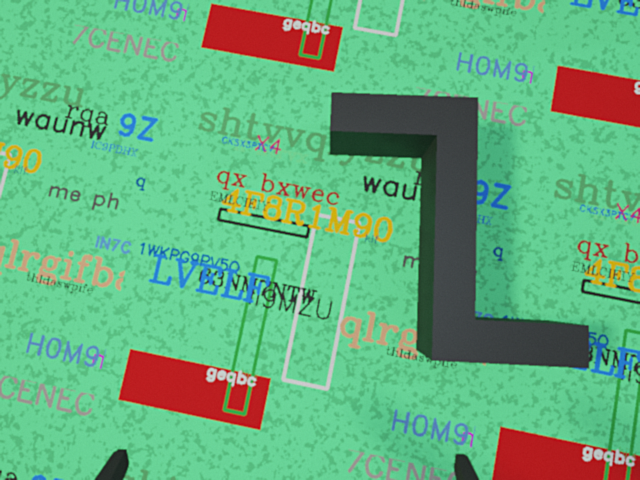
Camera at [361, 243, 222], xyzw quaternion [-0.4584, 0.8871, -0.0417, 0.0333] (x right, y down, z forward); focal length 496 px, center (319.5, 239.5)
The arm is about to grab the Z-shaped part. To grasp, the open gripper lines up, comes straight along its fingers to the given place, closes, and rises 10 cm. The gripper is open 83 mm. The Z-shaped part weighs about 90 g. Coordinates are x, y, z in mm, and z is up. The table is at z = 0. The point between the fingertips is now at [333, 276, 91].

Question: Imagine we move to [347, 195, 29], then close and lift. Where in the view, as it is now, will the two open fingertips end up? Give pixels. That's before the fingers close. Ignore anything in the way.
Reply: [344, 248] and [560, 249]

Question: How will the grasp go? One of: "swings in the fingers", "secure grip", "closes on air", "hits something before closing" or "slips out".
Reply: secure grip
